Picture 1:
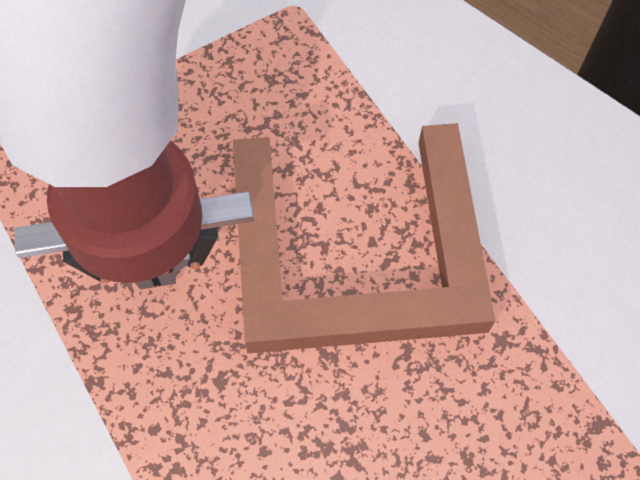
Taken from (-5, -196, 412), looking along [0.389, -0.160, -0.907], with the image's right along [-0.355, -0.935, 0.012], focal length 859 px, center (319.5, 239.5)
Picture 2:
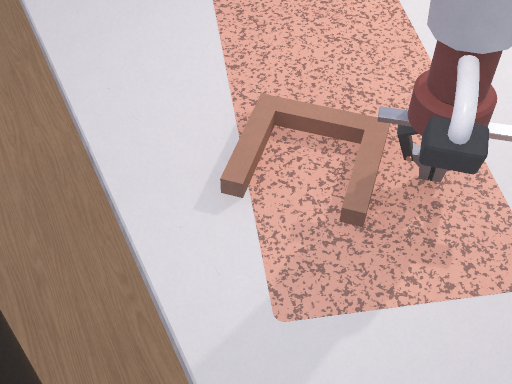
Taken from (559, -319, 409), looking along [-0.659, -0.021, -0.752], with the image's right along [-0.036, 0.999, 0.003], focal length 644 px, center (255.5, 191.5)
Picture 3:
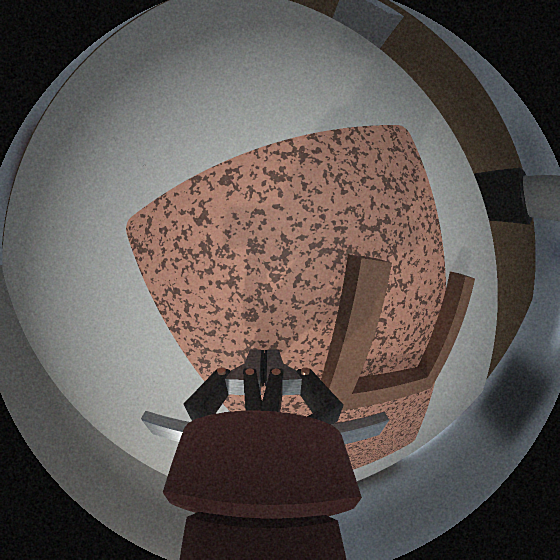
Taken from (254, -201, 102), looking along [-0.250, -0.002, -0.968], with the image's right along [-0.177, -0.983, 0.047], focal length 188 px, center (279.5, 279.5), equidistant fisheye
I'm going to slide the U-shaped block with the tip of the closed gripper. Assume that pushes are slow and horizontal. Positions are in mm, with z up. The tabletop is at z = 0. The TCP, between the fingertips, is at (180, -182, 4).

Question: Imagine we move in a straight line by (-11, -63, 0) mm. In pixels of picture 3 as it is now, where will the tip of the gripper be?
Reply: (357, 350)

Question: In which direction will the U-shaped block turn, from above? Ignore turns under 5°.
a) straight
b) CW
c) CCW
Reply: a
